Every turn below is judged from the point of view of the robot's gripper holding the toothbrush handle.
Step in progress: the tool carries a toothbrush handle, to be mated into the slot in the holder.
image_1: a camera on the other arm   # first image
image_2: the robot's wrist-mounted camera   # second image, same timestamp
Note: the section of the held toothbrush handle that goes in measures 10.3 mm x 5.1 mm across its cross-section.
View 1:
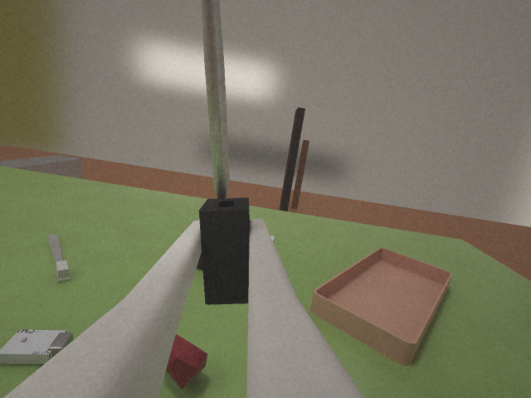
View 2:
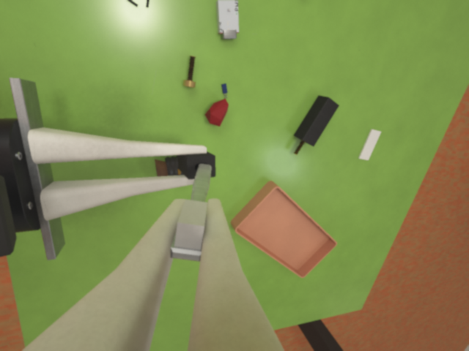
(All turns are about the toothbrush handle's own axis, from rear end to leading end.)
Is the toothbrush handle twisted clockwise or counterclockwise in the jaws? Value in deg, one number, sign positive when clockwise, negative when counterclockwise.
+10
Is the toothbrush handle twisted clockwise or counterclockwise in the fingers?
clockwise
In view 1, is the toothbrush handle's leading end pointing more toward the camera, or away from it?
away
